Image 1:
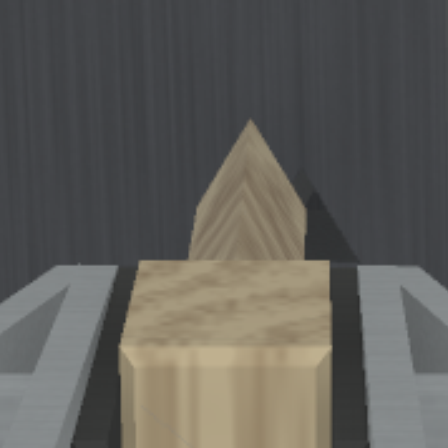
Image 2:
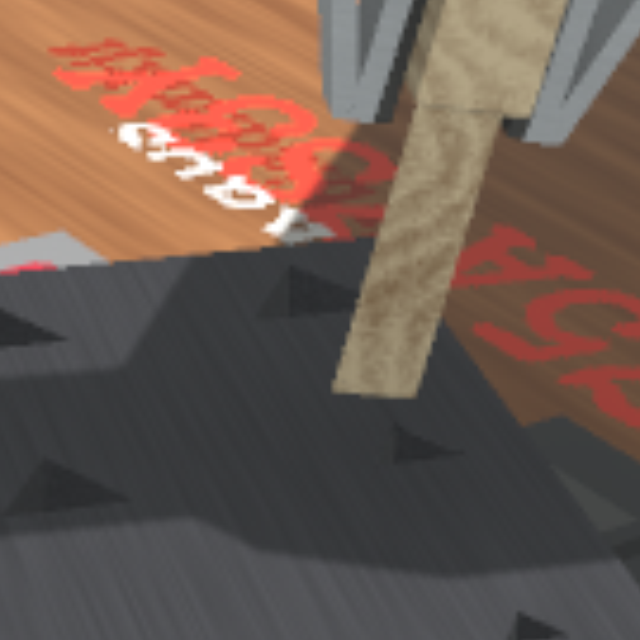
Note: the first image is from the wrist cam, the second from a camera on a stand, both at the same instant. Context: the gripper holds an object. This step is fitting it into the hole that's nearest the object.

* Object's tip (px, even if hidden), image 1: (251, 176)
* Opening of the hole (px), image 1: (302, 230)
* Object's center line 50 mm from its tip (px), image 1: (230, 400)
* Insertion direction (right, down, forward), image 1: [0.18, -0.14, 0.97]
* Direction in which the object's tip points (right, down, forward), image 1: [-0.02, -0.28, 0.96]
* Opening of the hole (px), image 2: (410, 448)
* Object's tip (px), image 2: (367, 383)
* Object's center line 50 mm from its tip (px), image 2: (481, 6)
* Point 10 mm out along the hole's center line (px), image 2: (413, 369)
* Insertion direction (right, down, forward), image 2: [-0.07, 0.95, 0.31]
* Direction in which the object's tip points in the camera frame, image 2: [-0.30, 0.89, 0.35]
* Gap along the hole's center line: 6 mm
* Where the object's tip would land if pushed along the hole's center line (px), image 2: (365, 428)
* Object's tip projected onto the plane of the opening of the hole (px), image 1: (264, 166)

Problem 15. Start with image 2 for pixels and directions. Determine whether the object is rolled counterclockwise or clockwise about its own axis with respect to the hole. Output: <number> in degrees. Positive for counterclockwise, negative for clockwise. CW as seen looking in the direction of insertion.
-3

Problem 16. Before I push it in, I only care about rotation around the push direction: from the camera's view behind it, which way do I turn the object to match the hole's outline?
Counterclockwise

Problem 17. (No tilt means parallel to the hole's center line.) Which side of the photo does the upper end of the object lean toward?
The right.

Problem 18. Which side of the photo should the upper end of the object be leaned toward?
The left.

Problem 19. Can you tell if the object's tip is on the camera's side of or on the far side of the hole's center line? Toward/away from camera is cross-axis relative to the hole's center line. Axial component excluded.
Far side

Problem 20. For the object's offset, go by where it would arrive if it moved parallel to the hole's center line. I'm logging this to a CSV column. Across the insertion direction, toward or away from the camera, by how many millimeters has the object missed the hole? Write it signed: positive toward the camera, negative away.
-5

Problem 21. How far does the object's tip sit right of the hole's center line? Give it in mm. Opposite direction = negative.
-5

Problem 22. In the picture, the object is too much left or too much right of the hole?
Too much left

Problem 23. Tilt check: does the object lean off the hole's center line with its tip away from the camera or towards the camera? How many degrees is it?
Away, 5 degrees

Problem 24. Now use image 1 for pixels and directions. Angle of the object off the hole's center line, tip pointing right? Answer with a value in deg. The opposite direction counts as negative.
-11
